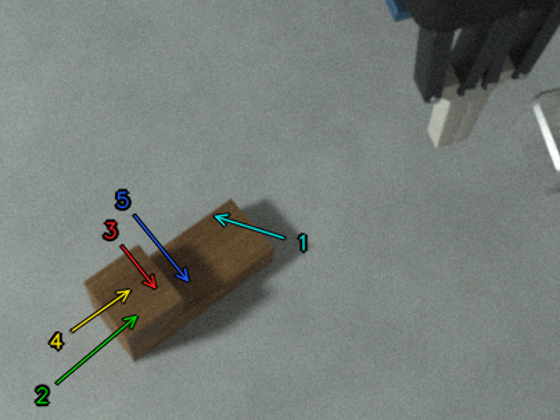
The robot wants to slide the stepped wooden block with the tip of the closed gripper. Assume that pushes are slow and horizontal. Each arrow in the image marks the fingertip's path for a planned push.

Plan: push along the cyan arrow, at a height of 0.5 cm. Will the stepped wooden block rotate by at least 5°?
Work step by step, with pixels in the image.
The push goes from [284, 238] to [215, 216].
In the image, it goes mostly left.
The center of mass is at [169, 284]. Projected to the push's height, it's at [170, 291].
The push's line passes above the center of mass.
Pushing left, above the center of mass, turns it counterclockwise.
Answer: Yes.
